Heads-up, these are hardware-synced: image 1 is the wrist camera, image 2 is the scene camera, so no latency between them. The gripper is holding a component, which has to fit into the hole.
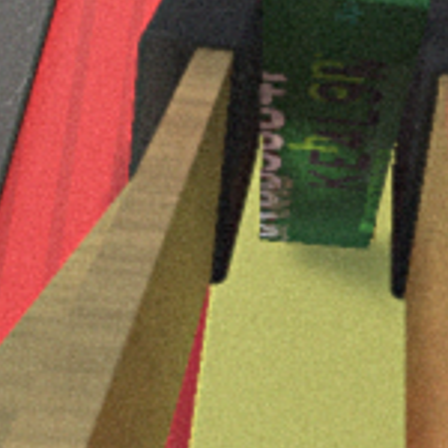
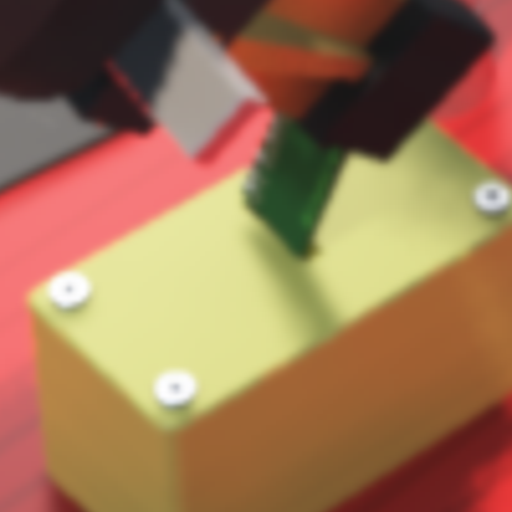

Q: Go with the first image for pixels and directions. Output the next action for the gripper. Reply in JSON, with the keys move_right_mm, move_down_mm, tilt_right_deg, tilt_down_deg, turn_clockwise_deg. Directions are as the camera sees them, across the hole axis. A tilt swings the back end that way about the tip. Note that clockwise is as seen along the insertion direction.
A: {"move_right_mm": 0.0, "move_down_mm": -1.9, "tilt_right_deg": -12, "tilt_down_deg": 14, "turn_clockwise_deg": -1}
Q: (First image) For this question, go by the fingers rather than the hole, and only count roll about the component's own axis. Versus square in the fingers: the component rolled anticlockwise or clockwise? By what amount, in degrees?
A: 0 deg
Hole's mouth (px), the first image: [318, 226]
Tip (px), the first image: [315, 238]
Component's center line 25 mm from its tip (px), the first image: [324, 166]
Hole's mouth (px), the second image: [282, 227]
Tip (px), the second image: [272, 225]
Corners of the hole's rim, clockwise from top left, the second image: [240, 203], [257, 194], [323, 251], [307, 261]
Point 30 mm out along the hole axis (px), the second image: [275, 89]
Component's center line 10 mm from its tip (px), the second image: [290, 181]
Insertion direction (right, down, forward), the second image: [-0.03, 0.78, 0.63]
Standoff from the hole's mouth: 1.8 mm
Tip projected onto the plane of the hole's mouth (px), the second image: [273, 233]
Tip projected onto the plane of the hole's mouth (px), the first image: [317, 239]
